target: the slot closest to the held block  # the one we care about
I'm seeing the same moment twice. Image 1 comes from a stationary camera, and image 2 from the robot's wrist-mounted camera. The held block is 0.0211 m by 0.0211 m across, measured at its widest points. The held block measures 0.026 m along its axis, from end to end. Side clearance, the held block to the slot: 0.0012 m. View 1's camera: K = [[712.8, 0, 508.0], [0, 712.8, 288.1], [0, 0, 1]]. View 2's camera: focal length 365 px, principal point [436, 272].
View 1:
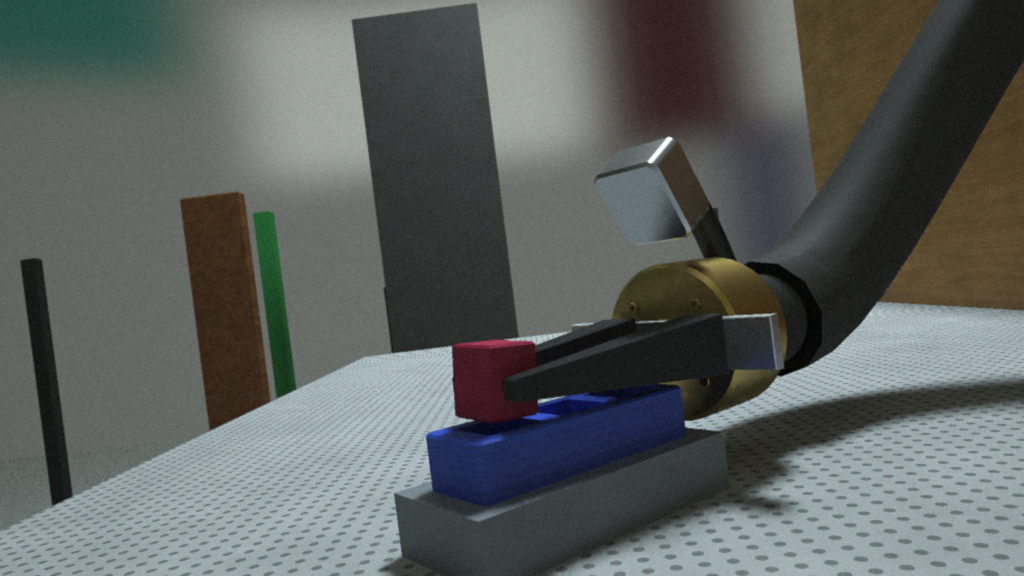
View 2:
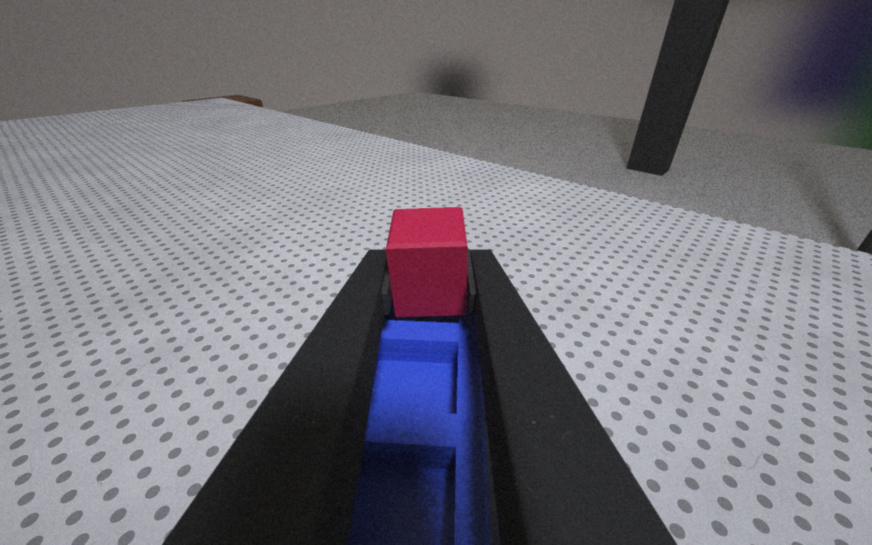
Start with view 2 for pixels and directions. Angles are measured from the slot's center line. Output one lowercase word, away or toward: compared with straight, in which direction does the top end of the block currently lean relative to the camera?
toward
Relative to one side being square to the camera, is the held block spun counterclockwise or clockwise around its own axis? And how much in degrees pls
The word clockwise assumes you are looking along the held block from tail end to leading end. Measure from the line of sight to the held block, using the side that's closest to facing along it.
clockwise, 2.8°
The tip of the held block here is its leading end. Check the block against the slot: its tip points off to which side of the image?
Right
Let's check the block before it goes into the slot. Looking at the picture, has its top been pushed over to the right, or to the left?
Left
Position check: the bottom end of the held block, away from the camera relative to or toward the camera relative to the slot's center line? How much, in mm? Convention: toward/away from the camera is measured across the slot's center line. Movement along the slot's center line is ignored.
toward, 1.9 mm
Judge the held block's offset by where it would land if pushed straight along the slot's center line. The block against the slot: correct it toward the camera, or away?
away
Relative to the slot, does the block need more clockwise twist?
Yes.
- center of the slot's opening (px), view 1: [498, 425]
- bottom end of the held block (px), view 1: [496, 416]
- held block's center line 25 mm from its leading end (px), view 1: [493, 346]
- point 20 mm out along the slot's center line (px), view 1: [491, 368]
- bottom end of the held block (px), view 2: [431, 295]
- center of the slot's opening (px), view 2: [423, 298]
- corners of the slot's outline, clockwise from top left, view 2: [394, 276], [459, 279], [458, 323], [381, 319]
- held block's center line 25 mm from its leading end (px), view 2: [427, 227]
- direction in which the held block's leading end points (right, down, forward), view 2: [0.04, 0.80, 0.60]
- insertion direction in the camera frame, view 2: [0.00, 0.84, 0.55]
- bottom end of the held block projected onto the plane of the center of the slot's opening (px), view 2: [431, 301]
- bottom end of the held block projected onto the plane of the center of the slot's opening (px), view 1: [497, 423]
